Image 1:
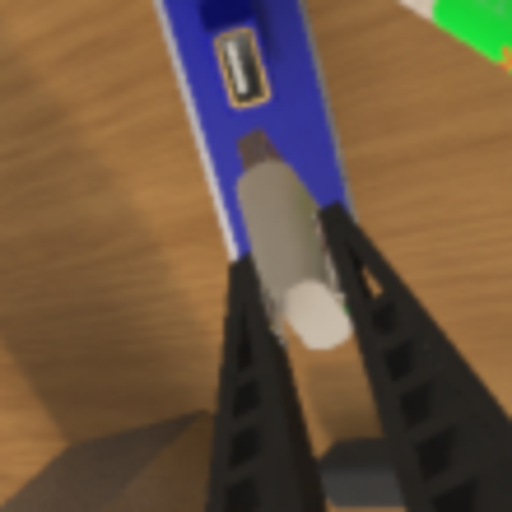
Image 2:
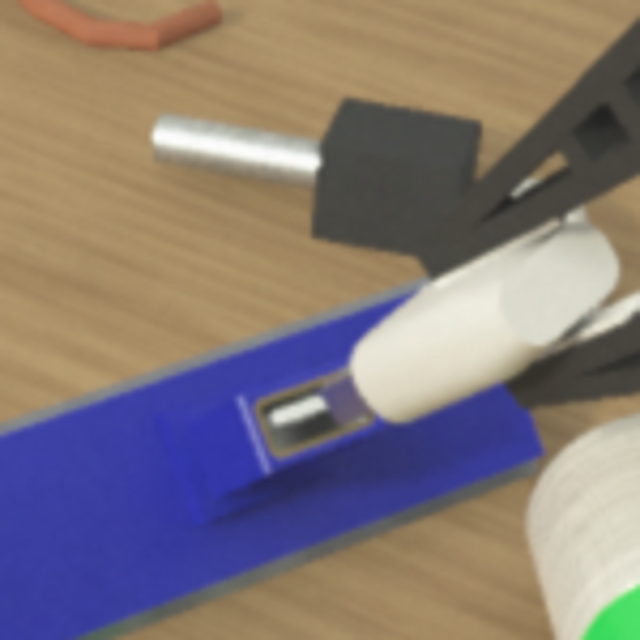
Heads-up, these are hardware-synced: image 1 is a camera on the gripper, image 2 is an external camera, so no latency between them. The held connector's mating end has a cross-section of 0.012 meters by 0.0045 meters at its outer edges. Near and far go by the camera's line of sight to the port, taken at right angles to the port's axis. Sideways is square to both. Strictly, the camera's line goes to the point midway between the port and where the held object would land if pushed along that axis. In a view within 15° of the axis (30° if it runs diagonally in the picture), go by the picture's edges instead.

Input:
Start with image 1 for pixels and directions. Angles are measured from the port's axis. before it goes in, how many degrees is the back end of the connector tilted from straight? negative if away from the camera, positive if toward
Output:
-6°
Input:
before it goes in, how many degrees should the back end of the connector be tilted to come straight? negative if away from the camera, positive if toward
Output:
+6°
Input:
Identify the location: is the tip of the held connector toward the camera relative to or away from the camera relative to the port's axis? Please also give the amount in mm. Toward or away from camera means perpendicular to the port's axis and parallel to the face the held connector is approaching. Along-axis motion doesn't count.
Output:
6 mm away
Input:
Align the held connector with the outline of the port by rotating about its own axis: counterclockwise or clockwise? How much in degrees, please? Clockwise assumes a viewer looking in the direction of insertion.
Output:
18° clockwise
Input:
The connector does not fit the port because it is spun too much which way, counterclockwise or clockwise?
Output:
counterclockwise
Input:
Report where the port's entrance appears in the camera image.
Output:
(242, 68)
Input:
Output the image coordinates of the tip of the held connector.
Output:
(266, 158)
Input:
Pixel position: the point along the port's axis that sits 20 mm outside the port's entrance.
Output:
(258, 120)
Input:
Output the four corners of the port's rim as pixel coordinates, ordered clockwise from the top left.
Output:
(217, 39), (248, 30), (265, 96), (236, 105)
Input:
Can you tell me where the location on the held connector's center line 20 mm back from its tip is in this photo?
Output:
(290, 234)
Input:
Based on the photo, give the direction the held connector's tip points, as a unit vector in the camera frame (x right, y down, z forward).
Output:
[-0.04, -0.55, 0.83]
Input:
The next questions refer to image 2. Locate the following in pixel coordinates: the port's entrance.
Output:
(315, 412)
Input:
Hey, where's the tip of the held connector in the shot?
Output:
(370, 375)
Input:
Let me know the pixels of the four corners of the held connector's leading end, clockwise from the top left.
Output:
(314, 392), (398, 322), (424, 358), (341, 428)
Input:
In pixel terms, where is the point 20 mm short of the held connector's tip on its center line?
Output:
(461, 330)
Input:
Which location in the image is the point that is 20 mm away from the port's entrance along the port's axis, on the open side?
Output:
(410, 366)
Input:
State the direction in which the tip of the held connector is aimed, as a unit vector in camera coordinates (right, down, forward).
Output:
[-0.34, 0.01, 0.94]
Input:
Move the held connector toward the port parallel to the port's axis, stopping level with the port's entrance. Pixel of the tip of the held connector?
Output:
(268, 425)
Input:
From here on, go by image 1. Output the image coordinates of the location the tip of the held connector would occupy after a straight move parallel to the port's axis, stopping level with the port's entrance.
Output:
(248, 100)
